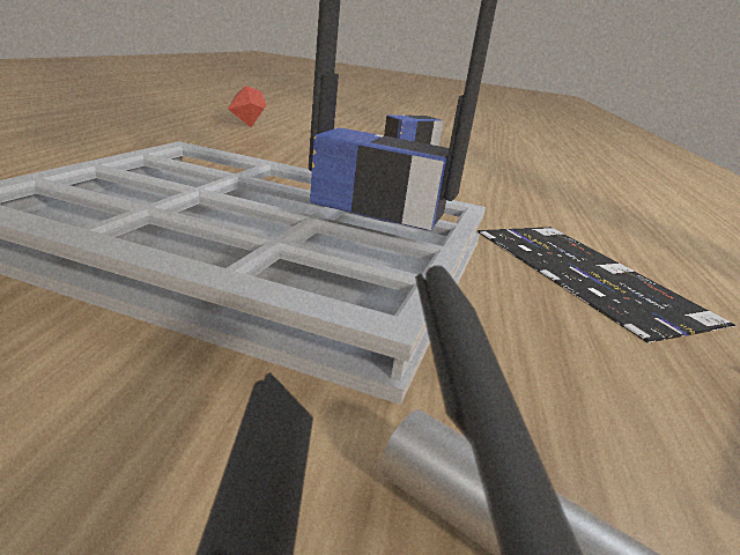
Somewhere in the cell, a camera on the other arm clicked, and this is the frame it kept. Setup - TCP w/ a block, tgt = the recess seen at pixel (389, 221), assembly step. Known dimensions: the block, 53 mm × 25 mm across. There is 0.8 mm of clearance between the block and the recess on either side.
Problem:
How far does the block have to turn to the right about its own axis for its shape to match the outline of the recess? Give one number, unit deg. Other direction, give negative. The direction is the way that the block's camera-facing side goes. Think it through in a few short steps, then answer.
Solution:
Across its leading end, its midline runs from (323, 197) to (435, 222)
Matched to the recess, that would run from (323, 197) to (435, 222)
So it's rolled about 0°
So: 0
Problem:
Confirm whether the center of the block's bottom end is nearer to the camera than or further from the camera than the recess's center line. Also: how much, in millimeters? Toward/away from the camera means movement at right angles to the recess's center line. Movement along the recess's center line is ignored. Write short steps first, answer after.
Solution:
Leading end at (377, 209), recess at (389, 221)
Gap along the axis ≈ 10.4 mm
Pushed straight in, it lands at (374, 231)
Its miss has a component of 12.5 px nearer to the camera
Scale that way ≈ 0.75 px/mm
Offset = 12.5 / 0.75 = 16.7 mm
So: nearer, 16.7 mm
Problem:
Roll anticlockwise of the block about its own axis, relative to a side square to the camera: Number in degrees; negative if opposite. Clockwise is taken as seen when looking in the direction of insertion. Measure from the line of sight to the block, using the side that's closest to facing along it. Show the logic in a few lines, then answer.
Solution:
Across its leading end, its midline runs from (323, 197) to (435, 222)
Square to the camera, that would run from (318, 201) to (437, 217)
So it's rolled about 16° clockwise
So: -16
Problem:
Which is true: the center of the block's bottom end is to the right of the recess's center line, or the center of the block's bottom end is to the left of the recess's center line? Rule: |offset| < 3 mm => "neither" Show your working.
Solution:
Leading end at (377, 209), recess at (389, 221)
Gap along the axis ≈ 10.4 mm
Pushed straight in, it lands at (374, 231)
Its miss has a component of 12.9 px to the left
Scale that way ≈ 2.2 px/mm
Offset = 12.9 / 2.2 = 5.9 mm
So: left
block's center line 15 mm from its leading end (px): (382, 175)
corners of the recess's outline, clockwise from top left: (324, 216), (346, 202), (451, 226), (439, 243)
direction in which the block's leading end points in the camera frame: [-0.12, 0.89, 0.43]
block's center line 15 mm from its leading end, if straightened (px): (382, 175)
